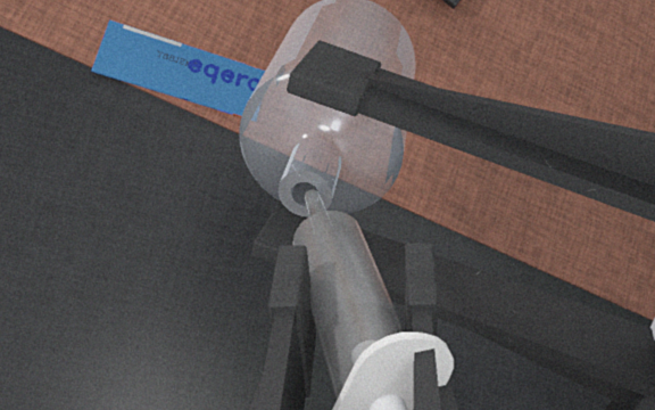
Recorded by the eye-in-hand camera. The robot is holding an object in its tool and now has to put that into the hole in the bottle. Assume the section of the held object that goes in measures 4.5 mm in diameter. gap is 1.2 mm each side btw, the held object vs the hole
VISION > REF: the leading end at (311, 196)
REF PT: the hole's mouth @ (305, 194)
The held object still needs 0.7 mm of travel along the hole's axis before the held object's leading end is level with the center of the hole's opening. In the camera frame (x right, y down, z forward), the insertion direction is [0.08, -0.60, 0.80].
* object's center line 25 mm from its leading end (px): (333, 257)
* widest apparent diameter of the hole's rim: 28 px
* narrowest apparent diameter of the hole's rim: 23 px
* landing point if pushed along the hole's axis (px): (312, 194)
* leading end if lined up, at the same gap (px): (304, 195)
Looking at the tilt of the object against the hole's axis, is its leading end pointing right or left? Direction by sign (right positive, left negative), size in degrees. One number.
-19
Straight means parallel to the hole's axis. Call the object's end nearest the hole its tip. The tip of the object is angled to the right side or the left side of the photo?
It is angled to the left side.
